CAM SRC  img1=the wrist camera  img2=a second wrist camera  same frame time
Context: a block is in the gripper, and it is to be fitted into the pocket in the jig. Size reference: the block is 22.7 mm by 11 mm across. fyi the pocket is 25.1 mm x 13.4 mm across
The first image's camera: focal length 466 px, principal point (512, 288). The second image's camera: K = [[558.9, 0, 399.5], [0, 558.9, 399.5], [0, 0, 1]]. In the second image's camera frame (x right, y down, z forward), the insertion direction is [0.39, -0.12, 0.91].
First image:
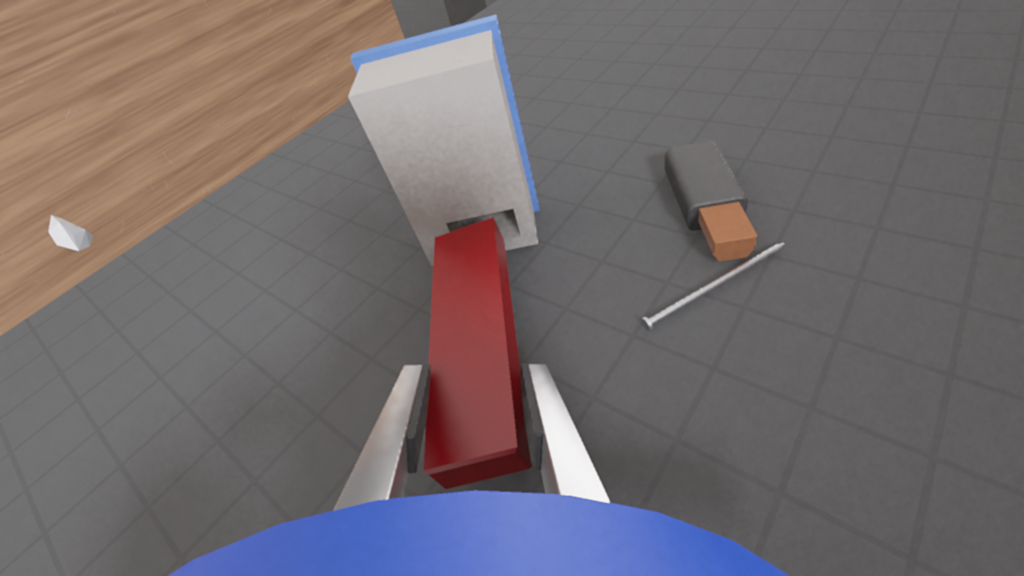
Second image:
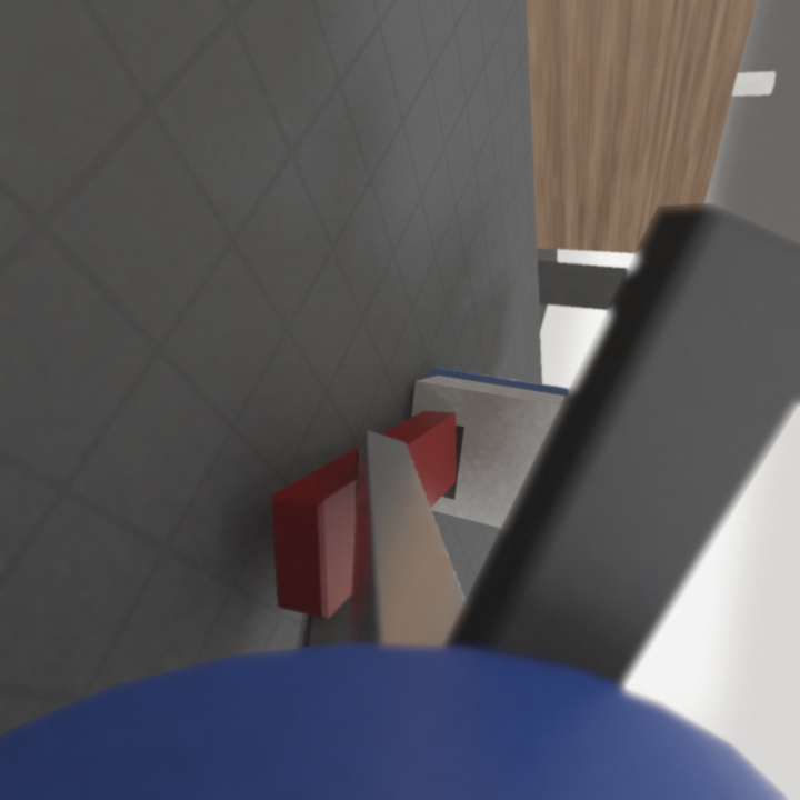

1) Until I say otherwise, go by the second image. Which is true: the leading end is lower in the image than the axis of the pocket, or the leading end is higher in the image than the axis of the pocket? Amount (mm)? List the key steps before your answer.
Leading end at (440, 445), pocket at (440, 459)
Gap along the axis ≈ 2.6 mm
Pushed straight in, it lands at (443, 443)
Its miss has a component of 16.0 px up in the image
Scale that way ≈ 2.94 px/mm
Offset = 16.0 / 2.94 = 5.4 mm
Answer: 5.4 mm higher
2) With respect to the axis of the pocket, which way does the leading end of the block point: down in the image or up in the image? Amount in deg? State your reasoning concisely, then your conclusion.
Leading end at (440, 445)
50 mm back along its center line: (379, 493)
If it were straight, that would be at (374, 484)
The difference has a component of 8.1 px down in the image
At about 3.95 px/mm, that's 8.1 / 3.95 = 2.1 mm
Its back end leans asin(2.1 / 50) = 2° that way, so its leading end points up in the image
Answer: 2° up
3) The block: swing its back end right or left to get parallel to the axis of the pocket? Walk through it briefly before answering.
Leading end at (440, 445)
50 mm back along its center line: (379, 493)
If it were straight, that would be at (374, 484)
The difference has a component of 5.6 px right
At about 3.71 px/mm, that's 5.6 / 3.71 = 1.5 mm
Its back end leans asin(1.5 / 50) = 2° that way, so its leading end points left
Answer: left
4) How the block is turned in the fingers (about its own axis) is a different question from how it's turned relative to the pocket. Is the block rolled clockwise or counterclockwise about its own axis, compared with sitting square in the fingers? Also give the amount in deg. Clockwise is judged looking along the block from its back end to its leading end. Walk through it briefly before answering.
Across its leading end, its midline runs from (440, 413) to (440, 476)
Square in the fingers, that would run from (452, 416) to (428, 472)
So it's rolled about 23° counterclockwise
Answer: 23° counterclockwise
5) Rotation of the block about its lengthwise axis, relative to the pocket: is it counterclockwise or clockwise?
counterclockwise
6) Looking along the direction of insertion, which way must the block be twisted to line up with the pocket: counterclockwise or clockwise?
clockwise
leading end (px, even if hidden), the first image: (469, 237)
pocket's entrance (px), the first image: (484, 229)
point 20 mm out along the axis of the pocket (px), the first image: (485, 267)
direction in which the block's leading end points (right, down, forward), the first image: [-0.09, -0.69, 0.71]
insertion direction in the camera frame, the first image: [-0.06, -0.73, 0.69]
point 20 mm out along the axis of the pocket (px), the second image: (418, 473)
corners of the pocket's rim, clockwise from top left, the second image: (426, 419), (464, 426), (454, 499), (417, 490)
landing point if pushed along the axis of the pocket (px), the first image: (469, 232)
